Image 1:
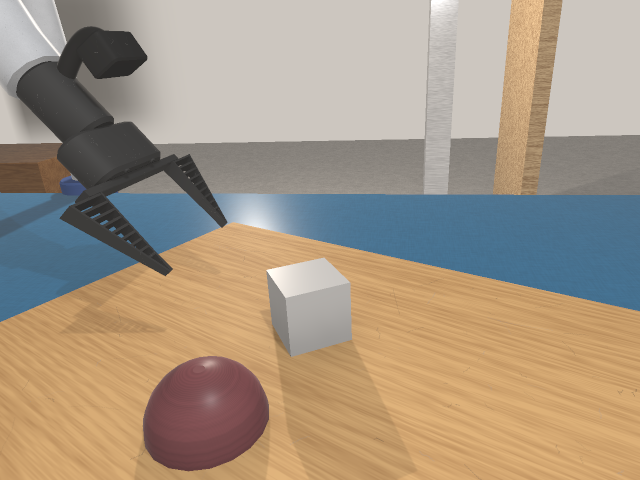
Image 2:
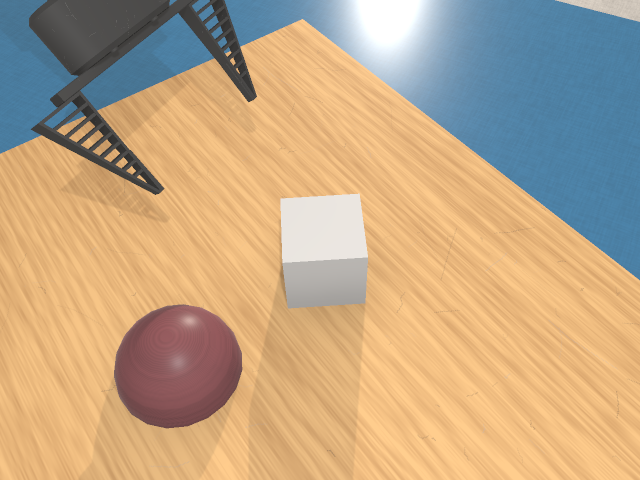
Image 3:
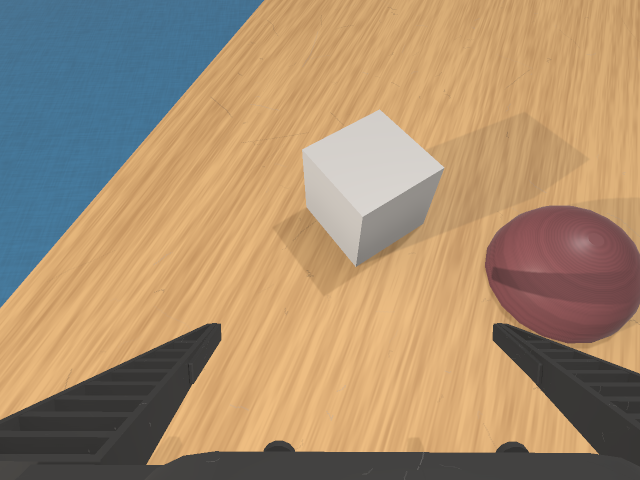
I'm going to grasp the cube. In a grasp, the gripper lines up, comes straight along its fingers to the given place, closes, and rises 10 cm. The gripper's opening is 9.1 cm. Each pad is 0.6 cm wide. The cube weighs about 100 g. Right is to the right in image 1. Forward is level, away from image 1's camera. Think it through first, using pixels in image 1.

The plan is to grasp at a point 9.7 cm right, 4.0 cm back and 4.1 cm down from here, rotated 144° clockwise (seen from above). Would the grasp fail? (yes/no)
Open fingertips: [302, 286] and [350, 343]
Their height above the table: 2.2 cm
Way in: clear.
The fingers overlap it by 3.0 cm from their tips.
Width at the pads: 4.9 cm
Once gripped, the pads press on it head-on.
Weight: about 100 g
Center of mass: [308, 304]
The pads can hold that.
Answer: no
